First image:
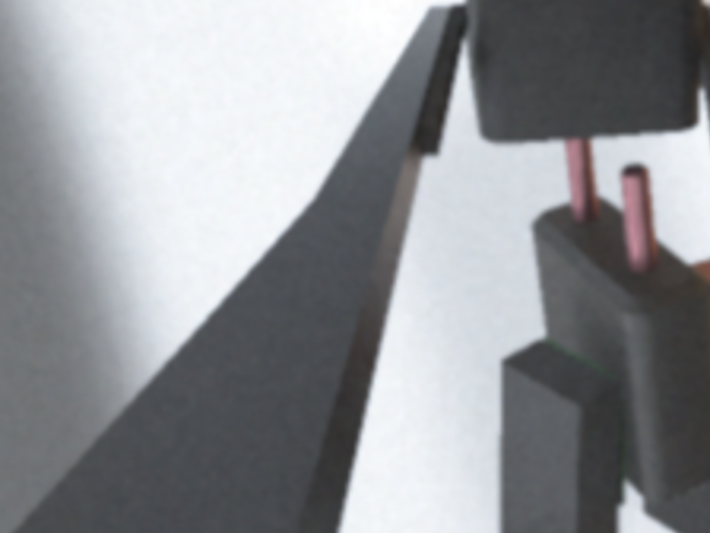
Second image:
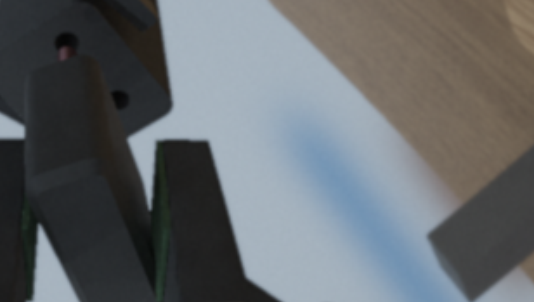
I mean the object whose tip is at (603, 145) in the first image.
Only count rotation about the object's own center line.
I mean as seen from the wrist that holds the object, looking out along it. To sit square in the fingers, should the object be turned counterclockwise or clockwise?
Clockwise
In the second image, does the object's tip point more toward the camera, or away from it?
Away
